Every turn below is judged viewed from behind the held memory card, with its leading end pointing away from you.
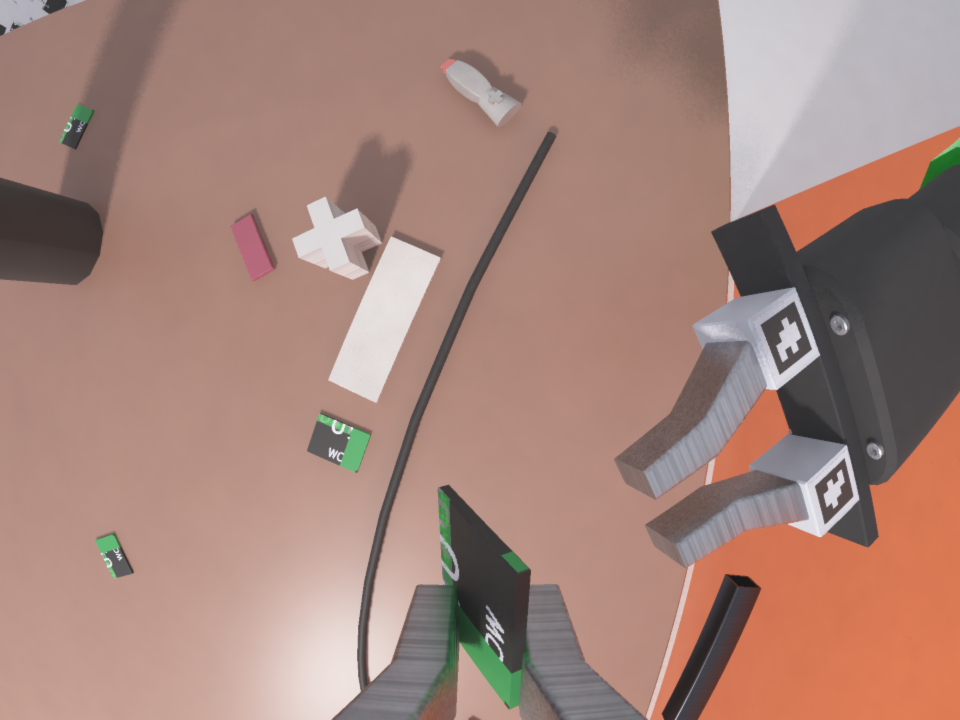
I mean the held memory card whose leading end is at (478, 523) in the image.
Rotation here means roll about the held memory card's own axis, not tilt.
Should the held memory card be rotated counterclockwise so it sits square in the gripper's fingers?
Yes
